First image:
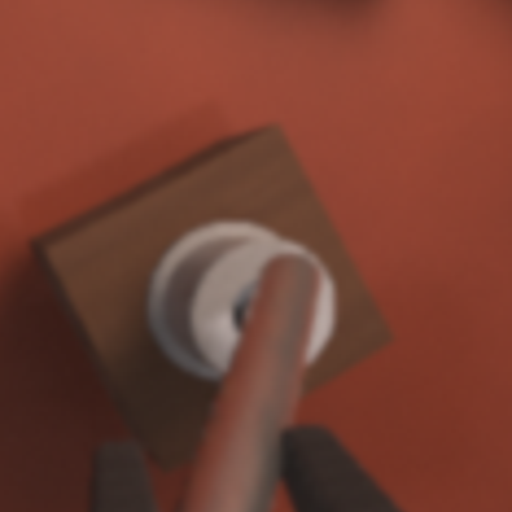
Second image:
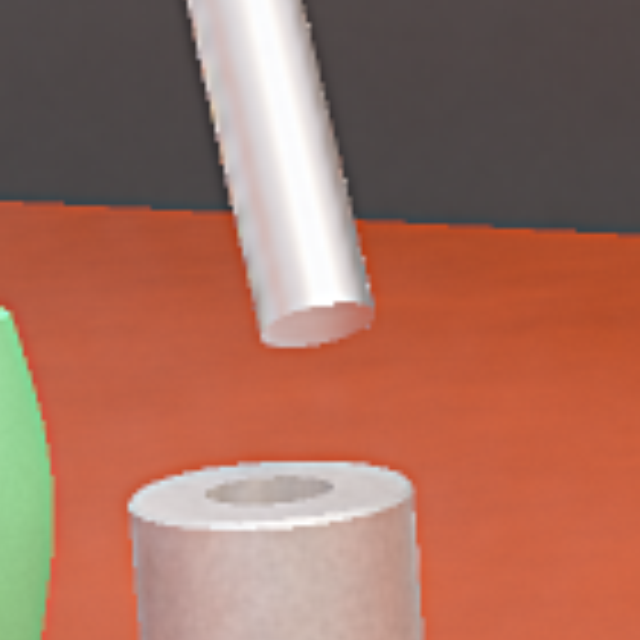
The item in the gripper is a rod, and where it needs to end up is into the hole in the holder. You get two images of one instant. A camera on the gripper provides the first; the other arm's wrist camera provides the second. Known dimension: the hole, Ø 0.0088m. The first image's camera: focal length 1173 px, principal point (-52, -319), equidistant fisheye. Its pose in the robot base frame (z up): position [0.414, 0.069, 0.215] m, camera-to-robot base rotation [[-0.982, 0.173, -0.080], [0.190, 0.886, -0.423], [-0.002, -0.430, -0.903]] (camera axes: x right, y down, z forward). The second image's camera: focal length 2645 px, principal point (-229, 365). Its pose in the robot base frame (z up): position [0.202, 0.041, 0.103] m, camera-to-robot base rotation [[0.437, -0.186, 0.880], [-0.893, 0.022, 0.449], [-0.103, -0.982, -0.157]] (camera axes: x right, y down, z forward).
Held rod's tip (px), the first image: (289, 281)
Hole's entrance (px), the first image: (264, 311)
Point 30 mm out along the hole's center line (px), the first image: (337, 333)
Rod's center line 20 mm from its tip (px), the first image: (269, 358)
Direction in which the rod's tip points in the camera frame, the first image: [0.37, 0.07, 0.93]
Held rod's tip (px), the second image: (318, 325)
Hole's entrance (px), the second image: (268, 490)
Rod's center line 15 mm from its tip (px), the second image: (273, 127)
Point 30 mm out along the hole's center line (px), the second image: (236, 59)
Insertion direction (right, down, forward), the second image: [0.10, 0.98, 0.16]
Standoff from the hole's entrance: 11.7 mm
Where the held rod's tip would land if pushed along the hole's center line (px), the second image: (330, 493)
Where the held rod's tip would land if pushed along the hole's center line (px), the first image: (264, 276)
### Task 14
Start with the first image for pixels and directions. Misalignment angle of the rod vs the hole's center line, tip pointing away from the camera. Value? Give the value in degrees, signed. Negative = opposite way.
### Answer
+15
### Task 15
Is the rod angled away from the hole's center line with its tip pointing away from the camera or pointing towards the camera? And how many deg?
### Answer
15 deg away
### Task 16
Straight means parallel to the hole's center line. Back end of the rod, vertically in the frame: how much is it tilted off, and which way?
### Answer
26°, down
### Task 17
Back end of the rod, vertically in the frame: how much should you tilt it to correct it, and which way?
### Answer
26°, up
